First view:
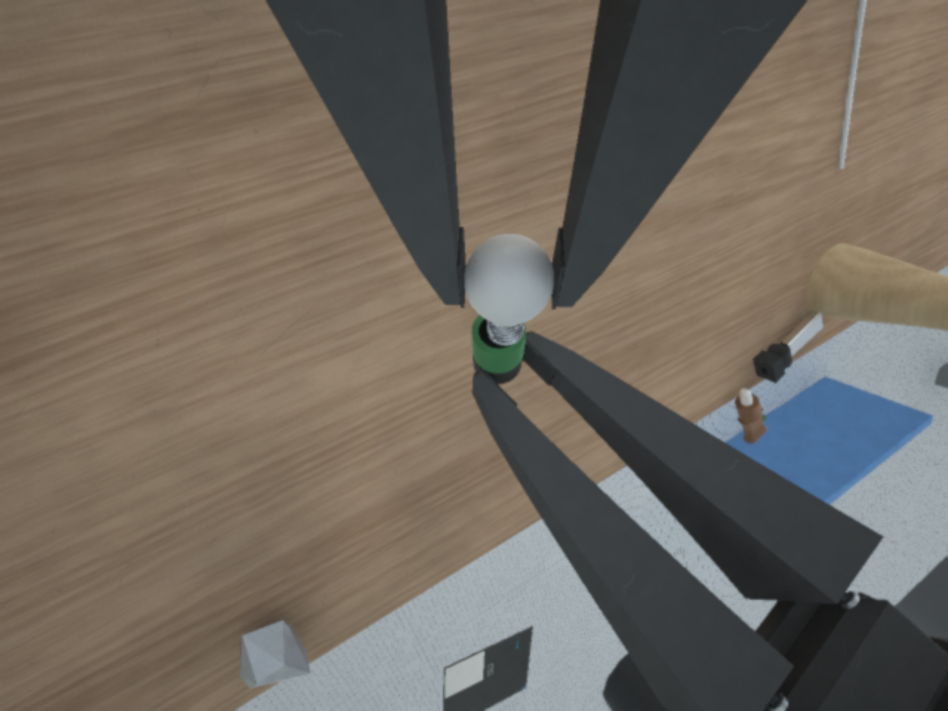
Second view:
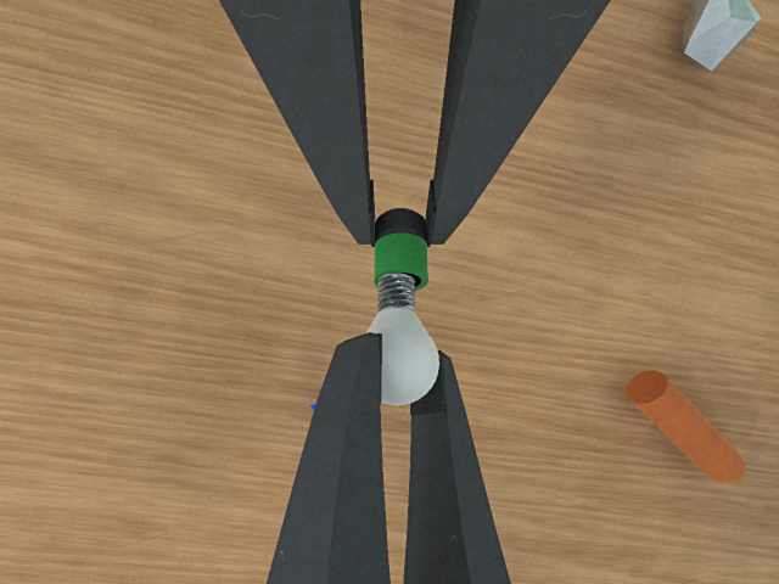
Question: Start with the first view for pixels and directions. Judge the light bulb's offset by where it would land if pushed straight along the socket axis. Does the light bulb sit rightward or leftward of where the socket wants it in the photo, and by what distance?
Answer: Rightward, 2.2 mm
